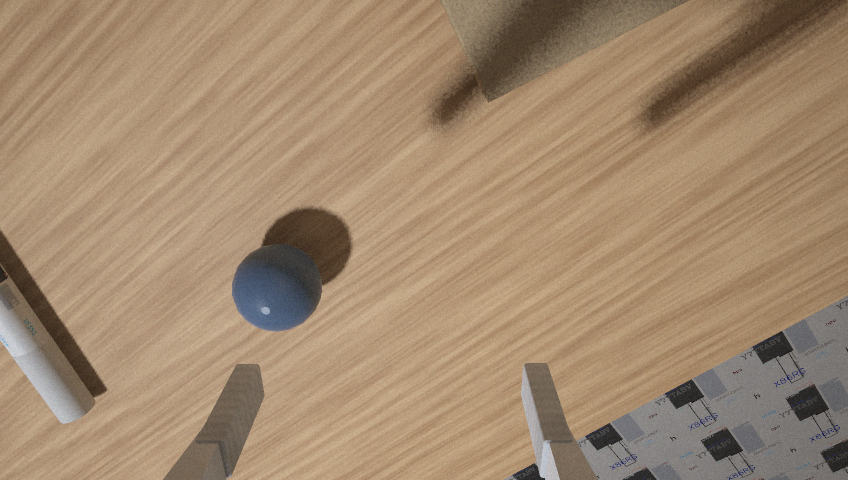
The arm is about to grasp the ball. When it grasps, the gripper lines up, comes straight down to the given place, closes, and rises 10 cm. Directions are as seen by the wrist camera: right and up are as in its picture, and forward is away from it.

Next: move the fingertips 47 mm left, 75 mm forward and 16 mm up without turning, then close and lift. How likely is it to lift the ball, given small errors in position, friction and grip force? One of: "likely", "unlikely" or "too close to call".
likely

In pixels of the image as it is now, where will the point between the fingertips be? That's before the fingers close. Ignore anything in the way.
[288, 291]

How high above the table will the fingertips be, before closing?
21 mm

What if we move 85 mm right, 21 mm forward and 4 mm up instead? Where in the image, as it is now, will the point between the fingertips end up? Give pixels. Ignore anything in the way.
[678, 347]

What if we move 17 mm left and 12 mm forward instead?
[333, 368]
